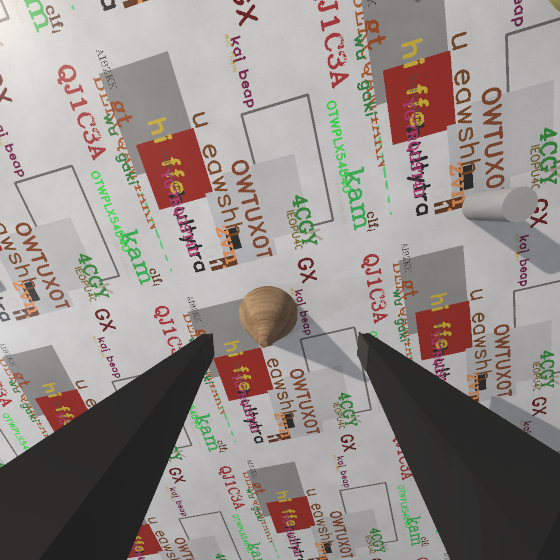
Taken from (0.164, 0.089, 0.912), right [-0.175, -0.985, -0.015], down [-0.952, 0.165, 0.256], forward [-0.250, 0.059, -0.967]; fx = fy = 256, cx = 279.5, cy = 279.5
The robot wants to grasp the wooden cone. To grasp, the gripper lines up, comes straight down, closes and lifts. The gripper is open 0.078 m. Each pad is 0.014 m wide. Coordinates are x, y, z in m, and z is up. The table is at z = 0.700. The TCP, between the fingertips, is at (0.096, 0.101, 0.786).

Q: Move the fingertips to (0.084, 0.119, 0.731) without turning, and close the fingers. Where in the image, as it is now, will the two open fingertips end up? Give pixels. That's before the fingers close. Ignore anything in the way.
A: (213, 325) and (315, 325)

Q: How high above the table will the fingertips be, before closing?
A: 0.031 m

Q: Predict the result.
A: It's held firmly, and lifts cleanly.

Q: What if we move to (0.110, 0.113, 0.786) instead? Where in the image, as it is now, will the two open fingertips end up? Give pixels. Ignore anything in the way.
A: (185, 324) and (331, 323)

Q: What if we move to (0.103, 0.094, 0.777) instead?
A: (225, 323) and (363, 322)
